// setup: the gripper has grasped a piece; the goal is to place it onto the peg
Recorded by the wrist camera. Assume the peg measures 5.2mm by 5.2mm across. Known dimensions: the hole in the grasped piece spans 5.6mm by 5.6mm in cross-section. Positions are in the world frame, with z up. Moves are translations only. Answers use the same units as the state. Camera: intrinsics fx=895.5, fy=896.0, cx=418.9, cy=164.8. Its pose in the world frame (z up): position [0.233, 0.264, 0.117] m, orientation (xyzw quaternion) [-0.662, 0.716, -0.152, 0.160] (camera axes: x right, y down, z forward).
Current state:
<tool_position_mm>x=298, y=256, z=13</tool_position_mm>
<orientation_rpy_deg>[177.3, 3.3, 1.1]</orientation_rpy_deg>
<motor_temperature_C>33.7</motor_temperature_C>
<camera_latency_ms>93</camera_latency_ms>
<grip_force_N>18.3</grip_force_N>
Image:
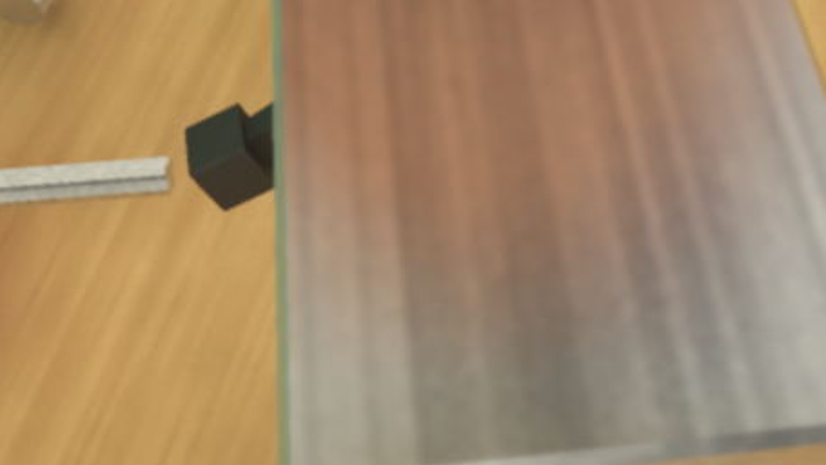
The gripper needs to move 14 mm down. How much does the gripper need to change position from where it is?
x=0, y=0, z=-14

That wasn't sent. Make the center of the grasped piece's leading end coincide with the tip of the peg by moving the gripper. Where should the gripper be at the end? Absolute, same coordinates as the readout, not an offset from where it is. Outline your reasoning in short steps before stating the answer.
Now at x=298, y=256, z=13
Move by x=2, y=6, z=-5
x: 298 + 2 = 300
y: 256 + 6 = 262
z: 13 - 5 = 8
Final answer: x=300, y=262, z=8
